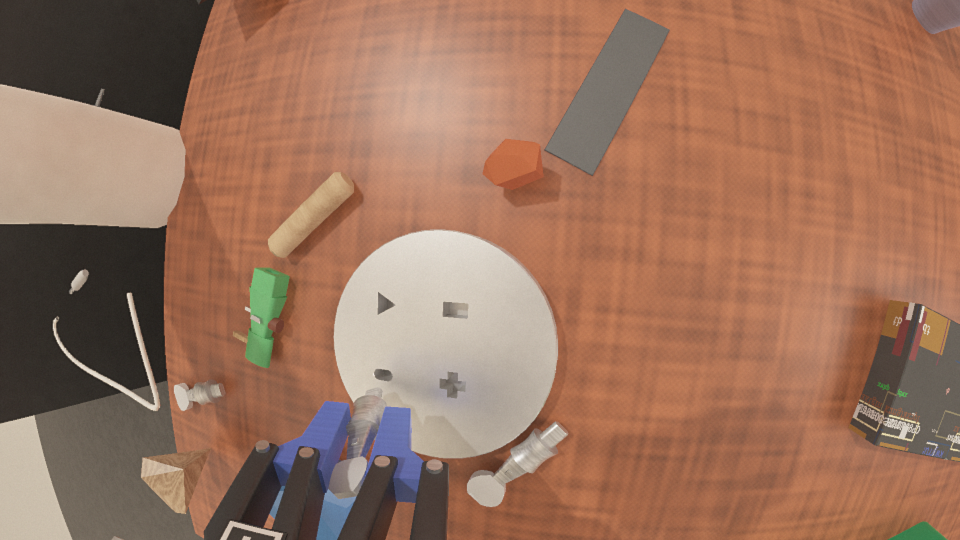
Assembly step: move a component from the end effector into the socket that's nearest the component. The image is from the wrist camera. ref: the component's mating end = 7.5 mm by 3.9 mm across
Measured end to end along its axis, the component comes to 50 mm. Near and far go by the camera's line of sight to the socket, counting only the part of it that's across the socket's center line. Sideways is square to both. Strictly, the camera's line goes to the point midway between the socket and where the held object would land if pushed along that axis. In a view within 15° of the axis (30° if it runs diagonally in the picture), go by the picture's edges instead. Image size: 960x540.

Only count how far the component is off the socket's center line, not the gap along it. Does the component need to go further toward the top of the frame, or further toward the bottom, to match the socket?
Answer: Further toward the top
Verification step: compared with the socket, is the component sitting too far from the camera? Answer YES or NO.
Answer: YES
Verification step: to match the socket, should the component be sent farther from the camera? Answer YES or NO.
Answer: NO
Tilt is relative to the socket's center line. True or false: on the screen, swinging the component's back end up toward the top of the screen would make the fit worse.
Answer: False
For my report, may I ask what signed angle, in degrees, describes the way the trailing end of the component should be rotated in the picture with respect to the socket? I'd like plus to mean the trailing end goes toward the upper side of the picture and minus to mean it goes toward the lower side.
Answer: +27°
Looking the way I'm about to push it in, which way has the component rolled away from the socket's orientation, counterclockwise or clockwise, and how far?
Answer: Counterclockwise, 23°.
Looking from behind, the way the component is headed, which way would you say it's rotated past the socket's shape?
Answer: Counterclockwise.
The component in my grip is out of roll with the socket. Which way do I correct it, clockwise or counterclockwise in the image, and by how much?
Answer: Clockwise, by 23°.
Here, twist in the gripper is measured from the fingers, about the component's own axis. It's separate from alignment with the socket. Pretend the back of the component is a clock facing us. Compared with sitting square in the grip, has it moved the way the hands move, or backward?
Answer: It has moved backward, 26°.
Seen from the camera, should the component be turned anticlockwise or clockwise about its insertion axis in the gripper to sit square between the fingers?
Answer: Clockwise
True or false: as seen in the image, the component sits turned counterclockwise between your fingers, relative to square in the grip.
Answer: True
